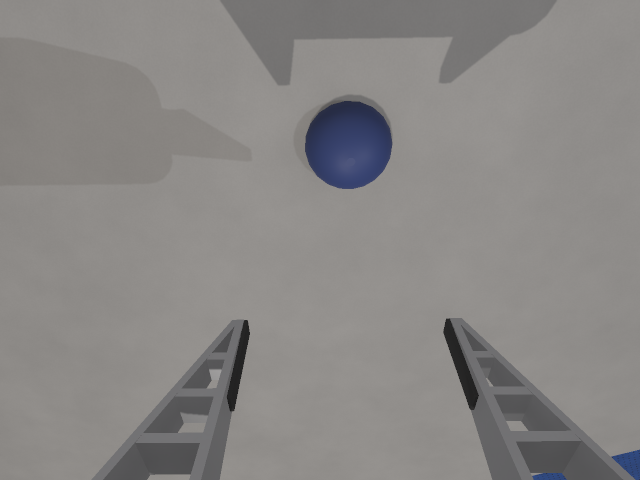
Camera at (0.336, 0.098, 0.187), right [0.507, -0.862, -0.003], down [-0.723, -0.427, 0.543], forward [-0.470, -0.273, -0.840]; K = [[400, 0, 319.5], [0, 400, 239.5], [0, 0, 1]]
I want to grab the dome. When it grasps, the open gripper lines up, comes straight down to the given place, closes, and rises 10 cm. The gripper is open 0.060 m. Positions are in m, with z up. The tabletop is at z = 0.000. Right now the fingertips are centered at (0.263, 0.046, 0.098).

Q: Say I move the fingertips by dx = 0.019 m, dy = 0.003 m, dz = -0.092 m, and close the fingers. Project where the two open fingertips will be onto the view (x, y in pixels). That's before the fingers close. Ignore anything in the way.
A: (289, 159) and (416, 158)

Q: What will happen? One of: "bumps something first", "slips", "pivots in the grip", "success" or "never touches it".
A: success

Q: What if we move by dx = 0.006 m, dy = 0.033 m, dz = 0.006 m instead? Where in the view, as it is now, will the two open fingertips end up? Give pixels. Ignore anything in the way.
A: (143, 284) and (369, 282)

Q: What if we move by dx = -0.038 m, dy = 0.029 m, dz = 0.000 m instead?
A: (122, 366) and (302, 365)
